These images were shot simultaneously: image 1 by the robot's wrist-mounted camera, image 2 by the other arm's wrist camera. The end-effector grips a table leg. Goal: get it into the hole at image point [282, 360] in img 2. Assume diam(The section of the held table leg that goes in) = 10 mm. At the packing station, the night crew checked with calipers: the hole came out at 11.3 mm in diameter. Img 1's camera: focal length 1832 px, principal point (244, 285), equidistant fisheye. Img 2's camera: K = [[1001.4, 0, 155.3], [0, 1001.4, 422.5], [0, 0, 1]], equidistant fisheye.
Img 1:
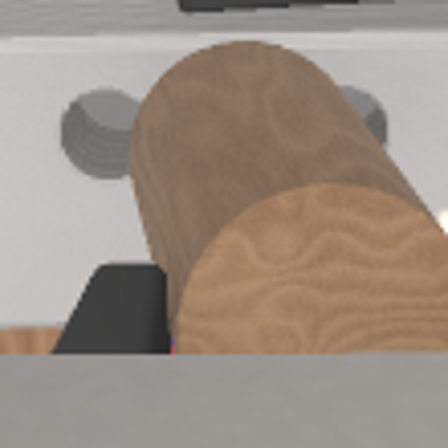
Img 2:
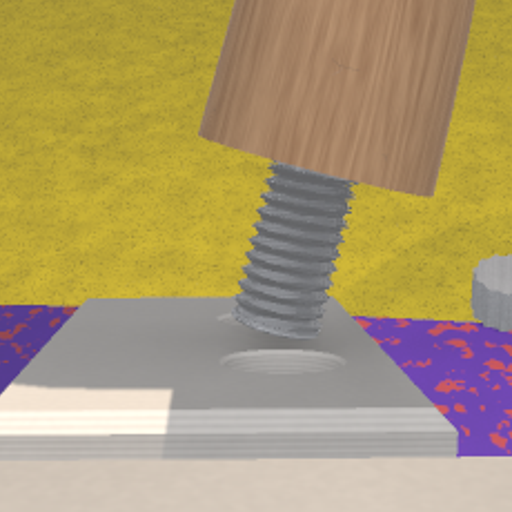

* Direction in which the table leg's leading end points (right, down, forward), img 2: [-0.22, 0.91, 0.34]
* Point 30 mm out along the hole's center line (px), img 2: (280, 43)
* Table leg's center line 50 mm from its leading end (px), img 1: (263, 196)
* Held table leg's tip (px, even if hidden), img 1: (237, 139)
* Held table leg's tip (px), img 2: (274, 325)
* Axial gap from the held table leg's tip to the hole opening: 1.5 mm
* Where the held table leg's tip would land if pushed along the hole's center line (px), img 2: (274, 339)
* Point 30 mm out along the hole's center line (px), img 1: (344, 233)
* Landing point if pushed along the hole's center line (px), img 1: (237, 135)
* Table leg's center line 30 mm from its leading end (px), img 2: (344, 50)
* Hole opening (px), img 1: (339, 134)

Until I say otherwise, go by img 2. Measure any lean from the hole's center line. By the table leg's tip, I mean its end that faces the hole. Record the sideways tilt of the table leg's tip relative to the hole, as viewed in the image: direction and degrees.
Left, 14°

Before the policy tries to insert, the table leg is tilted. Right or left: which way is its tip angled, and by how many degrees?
Left, 14 degrees

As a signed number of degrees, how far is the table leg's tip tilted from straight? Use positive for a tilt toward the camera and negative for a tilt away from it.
-4°

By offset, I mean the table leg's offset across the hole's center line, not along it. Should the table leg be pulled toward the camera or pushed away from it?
pulled

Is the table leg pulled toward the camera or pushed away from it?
pushed
